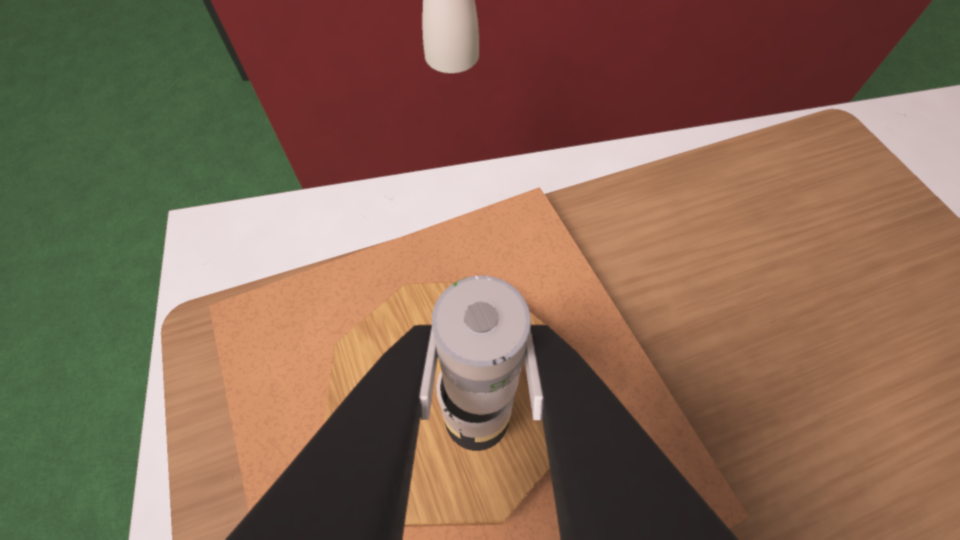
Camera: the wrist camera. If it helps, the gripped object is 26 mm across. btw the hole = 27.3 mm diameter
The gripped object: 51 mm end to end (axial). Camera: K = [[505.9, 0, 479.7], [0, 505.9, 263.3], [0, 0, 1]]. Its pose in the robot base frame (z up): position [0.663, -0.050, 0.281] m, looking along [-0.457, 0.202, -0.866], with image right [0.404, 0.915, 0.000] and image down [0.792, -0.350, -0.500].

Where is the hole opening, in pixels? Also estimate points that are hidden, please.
(476, 386)

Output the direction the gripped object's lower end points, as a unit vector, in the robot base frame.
[0.00, 0.00, -1.00]

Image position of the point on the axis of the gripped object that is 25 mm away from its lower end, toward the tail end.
(481, 351)

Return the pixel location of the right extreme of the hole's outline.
(512, 385)

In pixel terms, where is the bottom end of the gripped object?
(480, 376)

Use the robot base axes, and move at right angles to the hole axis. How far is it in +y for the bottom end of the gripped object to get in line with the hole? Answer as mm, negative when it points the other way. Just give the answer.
-1.0

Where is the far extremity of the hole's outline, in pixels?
(475, 352)

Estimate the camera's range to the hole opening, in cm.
19.7 cm

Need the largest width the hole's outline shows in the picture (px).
72 px

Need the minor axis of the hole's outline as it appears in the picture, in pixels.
71 px

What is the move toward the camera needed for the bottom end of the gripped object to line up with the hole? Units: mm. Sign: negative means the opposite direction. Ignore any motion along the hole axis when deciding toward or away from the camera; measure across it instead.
-1.6

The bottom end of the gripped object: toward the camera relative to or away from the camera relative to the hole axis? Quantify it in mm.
toward, 1.6 mm

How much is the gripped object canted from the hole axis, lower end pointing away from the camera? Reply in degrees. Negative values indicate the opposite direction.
0

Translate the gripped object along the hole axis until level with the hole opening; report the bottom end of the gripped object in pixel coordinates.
(480, 390)

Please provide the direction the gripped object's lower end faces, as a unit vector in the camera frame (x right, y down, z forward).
[0.00, 0.50, 0.87]

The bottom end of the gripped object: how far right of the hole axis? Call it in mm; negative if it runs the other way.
1.8

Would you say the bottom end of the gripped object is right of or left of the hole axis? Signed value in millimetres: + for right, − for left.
1.8

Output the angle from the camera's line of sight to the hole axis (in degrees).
16°

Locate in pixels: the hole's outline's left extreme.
(440, 386)

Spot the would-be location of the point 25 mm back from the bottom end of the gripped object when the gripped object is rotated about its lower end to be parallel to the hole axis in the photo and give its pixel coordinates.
(481, 351)

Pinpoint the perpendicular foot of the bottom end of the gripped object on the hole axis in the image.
(475, 372)

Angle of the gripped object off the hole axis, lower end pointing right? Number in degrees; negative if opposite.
0

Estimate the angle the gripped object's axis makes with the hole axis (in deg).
0°
